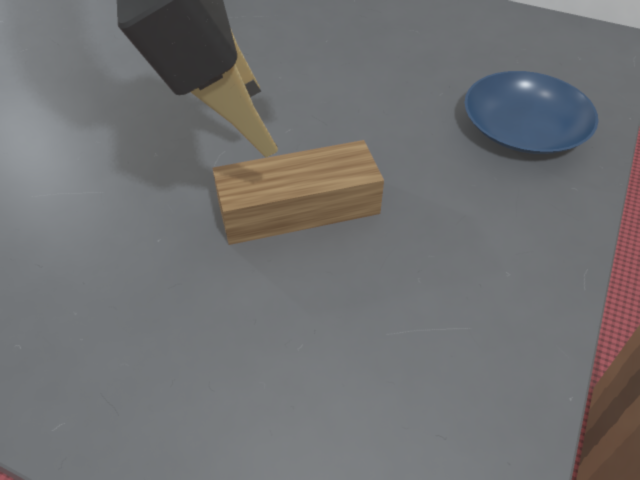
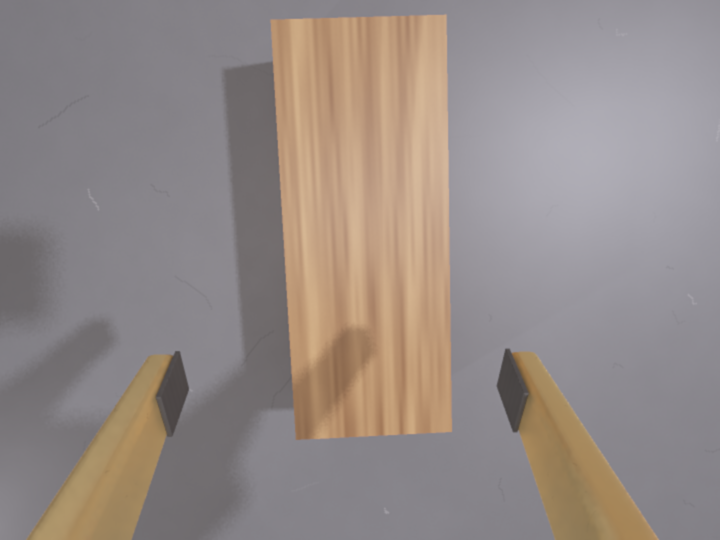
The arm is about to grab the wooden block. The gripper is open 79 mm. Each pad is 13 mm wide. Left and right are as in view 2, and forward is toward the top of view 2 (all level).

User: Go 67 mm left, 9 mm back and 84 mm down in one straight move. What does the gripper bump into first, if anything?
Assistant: The wooden block
